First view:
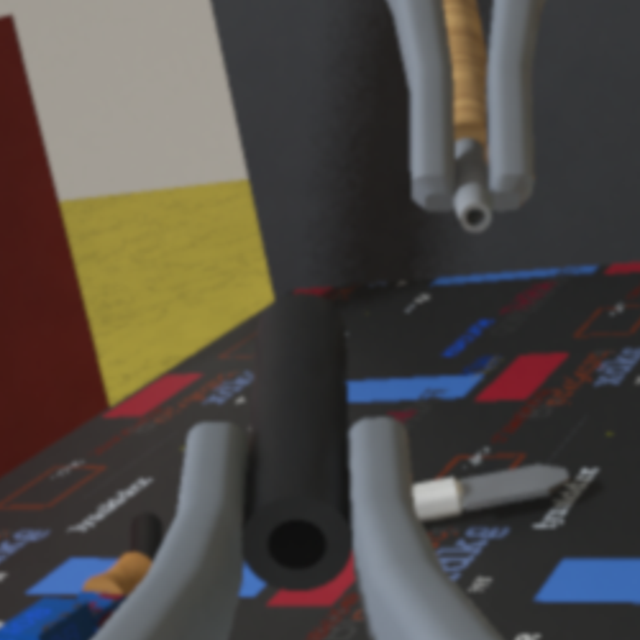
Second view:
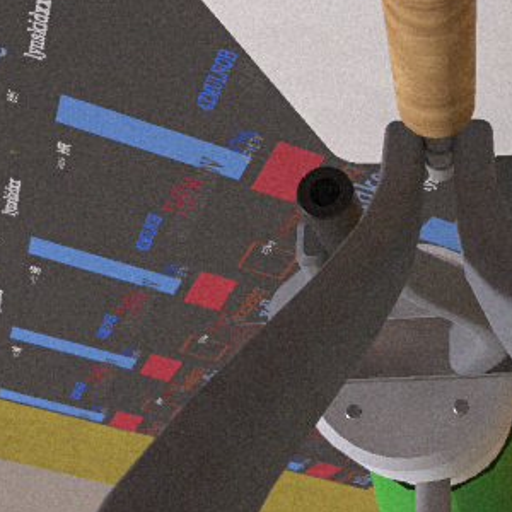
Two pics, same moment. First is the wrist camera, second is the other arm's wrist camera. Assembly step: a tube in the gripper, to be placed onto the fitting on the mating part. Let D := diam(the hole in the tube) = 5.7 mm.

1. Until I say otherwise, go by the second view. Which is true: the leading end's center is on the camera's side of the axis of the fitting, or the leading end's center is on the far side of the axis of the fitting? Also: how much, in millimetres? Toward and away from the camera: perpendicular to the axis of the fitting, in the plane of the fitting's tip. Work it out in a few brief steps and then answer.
The second view: leading end at (324, 192), fitting at (440, 169)
The first view: leading end at (301, 331), fitting at (475, 217)
Let g be the gap along the axis, d the offset away from the second view's camera, and s the offset to the right in the second view
s ≈ -20.6 mm
In the second view it looks 2.6 mm out along the axis: 0.35 g - 0.92 d - 0.15 s = 2.6
In the first view it looks 10.9 mm out along the axis: 0.35 g + 0.88 d + 0.32 s = 10.9
Solving: g = 24.9 mm, d = 10.0 mm
Final answer: Far side, 10.0 mm

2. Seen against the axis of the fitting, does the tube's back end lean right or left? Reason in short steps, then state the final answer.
Leading end at (324, 192)
20 mm back along its center line: (340, 223)
If it were straight, that would be at (336, 224)
The difference has a component of 4.3 px right
At about 4.97 px/mm, that's 4.3 / 4.97 = 0.9 mm
Its back end leans asin(0.9 / 20) = 3° that way, so its leading end points left
Final answer: Right
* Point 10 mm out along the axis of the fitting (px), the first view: (478, 244)
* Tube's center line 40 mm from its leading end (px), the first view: (298, 498)
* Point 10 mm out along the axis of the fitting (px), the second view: (442, 189)
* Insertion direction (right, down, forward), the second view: [0.03, -0.40, -0.92]
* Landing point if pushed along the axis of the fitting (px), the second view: (306, 142)
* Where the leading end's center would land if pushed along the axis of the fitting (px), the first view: (310, 257)
